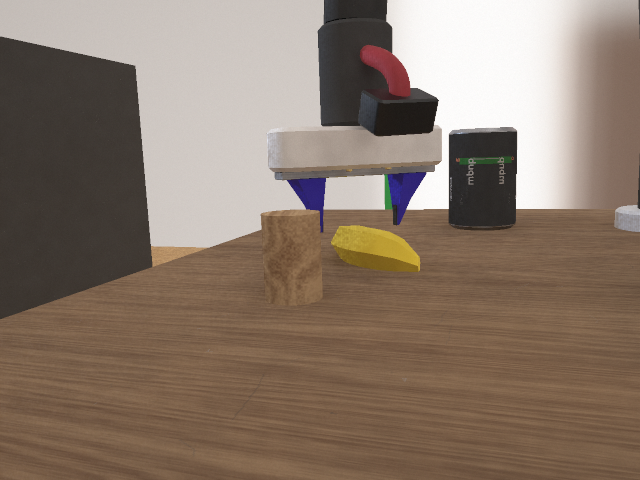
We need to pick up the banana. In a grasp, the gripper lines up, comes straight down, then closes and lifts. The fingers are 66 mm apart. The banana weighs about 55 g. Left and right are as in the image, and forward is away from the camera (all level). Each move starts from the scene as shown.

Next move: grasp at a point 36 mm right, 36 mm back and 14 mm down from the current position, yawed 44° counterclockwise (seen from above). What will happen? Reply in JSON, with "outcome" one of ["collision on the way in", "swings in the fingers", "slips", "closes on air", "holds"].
{"outcome": "slips"}

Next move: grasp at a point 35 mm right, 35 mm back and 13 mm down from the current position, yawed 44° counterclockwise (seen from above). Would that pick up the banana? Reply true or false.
false

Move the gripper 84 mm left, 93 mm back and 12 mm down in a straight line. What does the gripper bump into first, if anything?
The banana

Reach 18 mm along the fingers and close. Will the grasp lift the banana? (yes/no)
yes

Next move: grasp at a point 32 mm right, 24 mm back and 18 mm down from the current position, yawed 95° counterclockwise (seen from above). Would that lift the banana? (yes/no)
no

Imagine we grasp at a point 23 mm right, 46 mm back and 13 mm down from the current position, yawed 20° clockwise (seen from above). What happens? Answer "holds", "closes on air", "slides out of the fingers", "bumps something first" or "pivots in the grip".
closes on air
